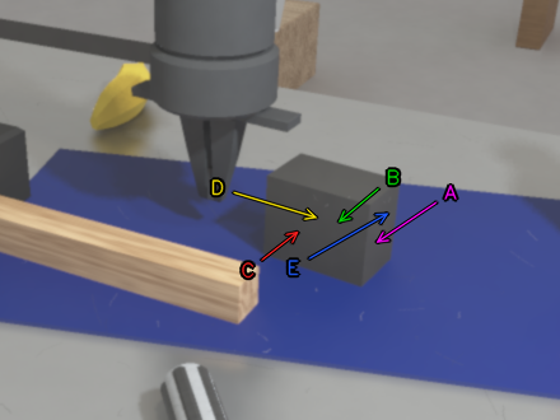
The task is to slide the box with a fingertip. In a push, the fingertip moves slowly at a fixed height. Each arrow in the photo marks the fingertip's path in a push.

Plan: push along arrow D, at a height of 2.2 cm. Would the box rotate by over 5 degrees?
No
